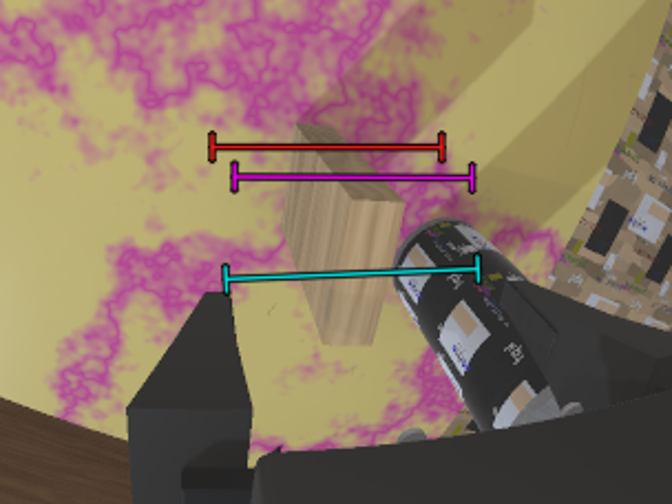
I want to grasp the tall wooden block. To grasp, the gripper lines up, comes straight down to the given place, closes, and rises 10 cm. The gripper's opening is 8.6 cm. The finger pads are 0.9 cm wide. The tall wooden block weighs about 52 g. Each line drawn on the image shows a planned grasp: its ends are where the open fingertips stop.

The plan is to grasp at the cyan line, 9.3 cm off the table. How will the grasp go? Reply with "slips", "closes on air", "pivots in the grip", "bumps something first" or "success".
success
